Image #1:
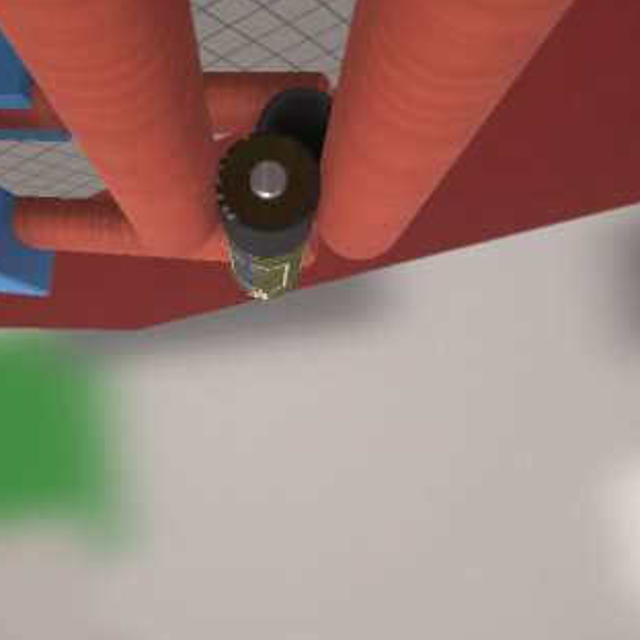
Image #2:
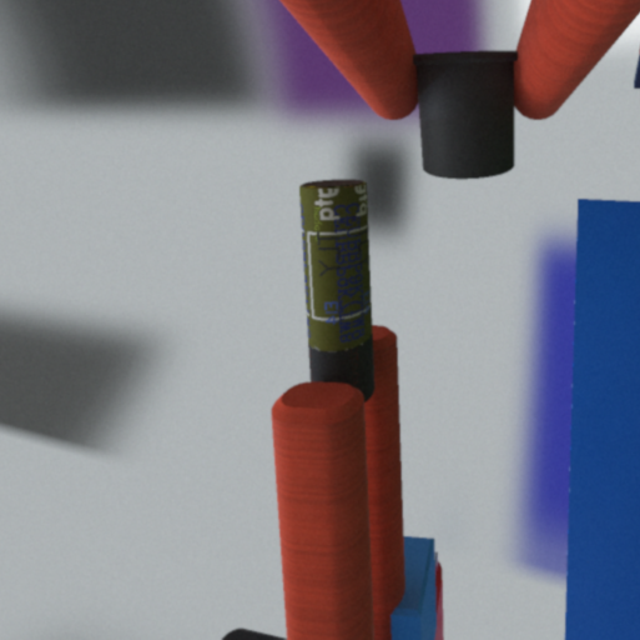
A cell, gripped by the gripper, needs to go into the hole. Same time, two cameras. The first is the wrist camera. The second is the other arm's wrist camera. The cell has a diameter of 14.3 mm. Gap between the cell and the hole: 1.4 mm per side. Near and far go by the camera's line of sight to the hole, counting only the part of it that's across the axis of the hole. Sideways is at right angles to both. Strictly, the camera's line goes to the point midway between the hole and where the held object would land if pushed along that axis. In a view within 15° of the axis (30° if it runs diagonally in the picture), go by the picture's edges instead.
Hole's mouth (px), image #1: (305, 133)
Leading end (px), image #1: (266, 265)
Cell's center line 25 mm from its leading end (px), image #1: (267, 232)
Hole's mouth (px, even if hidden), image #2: (468, 167)
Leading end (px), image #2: (333, 182)
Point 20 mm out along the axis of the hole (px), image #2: (471, 246)
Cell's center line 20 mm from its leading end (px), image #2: (337, 270)
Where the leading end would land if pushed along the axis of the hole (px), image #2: (333, 177)
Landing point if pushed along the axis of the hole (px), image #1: (265, 266)
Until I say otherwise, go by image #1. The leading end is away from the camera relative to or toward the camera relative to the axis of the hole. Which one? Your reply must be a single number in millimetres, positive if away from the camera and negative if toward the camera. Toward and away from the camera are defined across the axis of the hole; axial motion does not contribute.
-29.8
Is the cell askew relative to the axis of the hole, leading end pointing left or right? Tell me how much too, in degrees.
7.5° right
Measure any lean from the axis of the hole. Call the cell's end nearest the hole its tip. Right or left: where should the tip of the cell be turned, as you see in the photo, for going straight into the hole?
left
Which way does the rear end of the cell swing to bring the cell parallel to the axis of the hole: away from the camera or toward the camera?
Away
